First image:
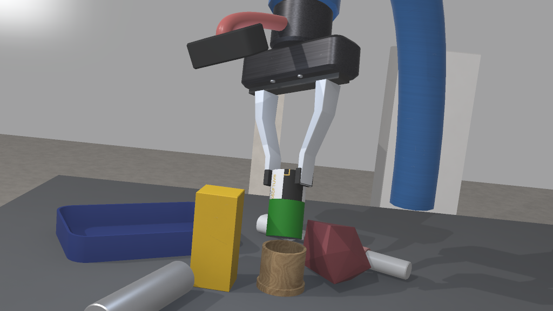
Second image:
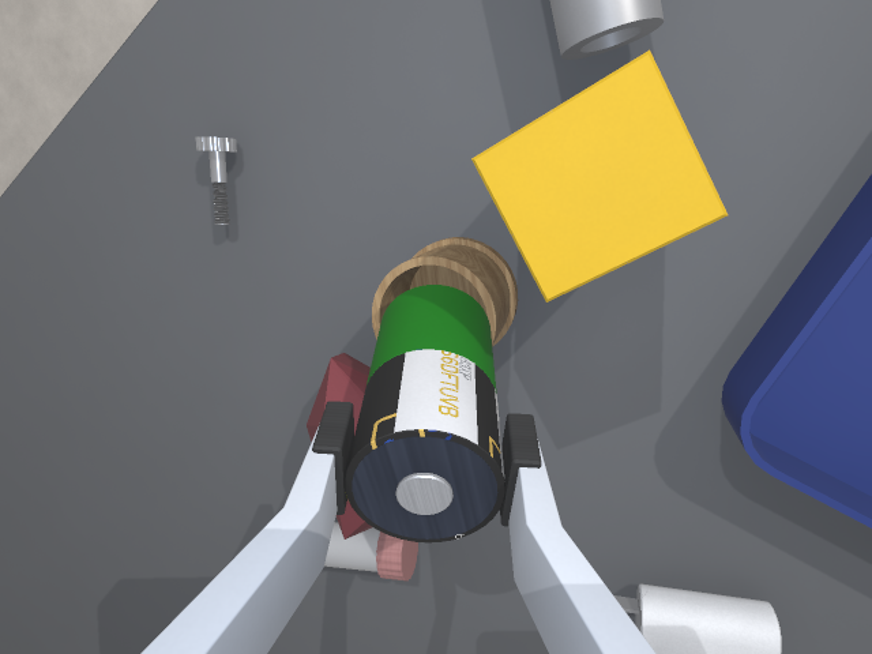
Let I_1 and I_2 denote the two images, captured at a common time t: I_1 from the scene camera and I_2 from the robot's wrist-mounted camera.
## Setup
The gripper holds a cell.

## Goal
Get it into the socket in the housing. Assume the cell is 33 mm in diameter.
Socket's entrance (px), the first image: [284, 246]
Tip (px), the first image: [283, 237]
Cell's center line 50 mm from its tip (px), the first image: [288, 183]
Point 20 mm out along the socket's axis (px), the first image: [286, 225]
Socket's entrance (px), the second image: [432, 320]
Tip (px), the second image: [435, 333]
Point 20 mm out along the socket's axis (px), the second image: [412, 338]
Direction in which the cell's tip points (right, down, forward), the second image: [0.04, -0.52, 0.85]
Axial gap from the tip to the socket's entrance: 7.5 mm
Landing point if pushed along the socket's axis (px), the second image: [441, 326]
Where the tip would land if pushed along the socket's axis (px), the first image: [282, 245]
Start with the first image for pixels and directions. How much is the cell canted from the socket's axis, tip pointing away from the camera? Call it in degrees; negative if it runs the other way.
-21
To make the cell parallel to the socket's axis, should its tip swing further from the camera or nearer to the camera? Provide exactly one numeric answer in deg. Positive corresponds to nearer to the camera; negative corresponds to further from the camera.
-21
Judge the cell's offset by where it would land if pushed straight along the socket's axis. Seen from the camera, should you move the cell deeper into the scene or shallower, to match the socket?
Shallower
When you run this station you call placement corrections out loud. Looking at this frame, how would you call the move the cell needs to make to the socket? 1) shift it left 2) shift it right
2
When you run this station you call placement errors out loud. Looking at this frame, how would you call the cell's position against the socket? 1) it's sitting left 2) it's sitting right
1
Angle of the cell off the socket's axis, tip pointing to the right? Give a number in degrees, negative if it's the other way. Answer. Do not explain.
1
